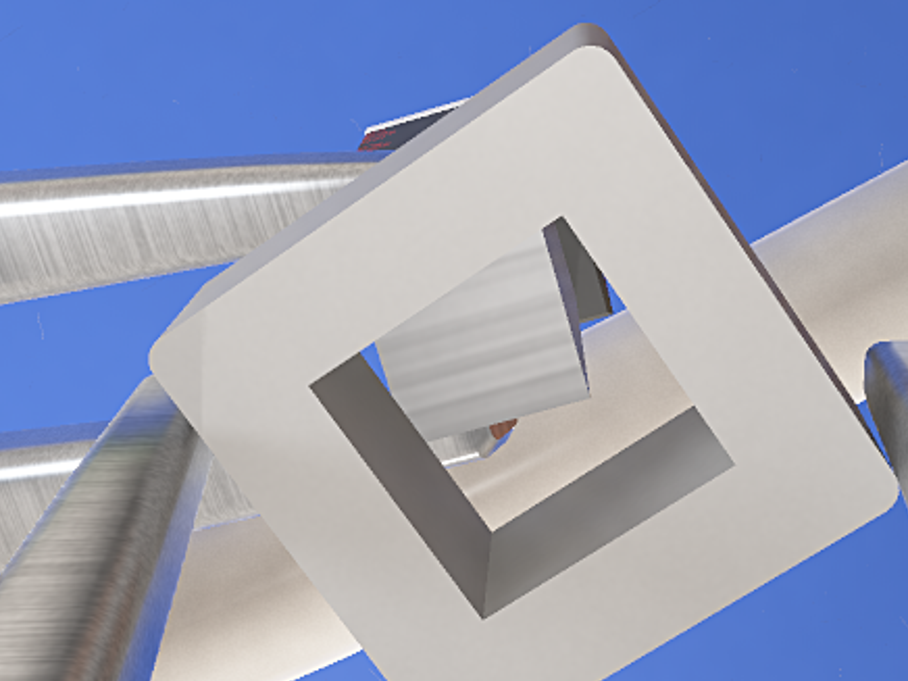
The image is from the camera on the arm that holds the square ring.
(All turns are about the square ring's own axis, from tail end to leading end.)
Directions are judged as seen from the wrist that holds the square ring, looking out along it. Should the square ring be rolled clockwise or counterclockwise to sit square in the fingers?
Clockwise
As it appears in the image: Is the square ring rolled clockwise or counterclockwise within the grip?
Counterclockwise
